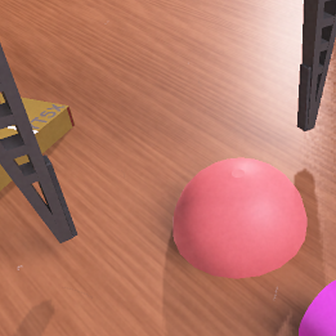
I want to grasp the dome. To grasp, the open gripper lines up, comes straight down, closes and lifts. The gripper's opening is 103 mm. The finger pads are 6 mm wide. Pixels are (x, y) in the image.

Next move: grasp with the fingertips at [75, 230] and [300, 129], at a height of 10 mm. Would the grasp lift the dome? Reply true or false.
false
